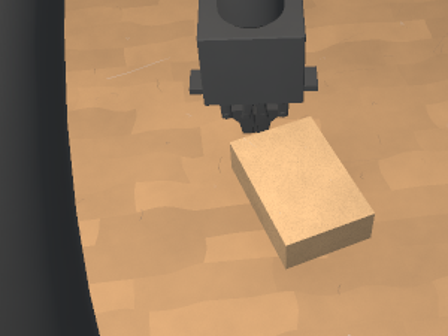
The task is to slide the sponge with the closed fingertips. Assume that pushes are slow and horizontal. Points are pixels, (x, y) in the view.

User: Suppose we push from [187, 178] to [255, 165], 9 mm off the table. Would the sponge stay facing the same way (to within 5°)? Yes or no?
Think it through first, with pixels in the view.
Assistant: In the view, it goes mostly right.
The center of mass is at [298, 189]. Projected to the push's height, it's at [298, 194].
The push's line passes above the center of mass.
Pushing right, above the center of mass, turns it clockwise.
Answer: No
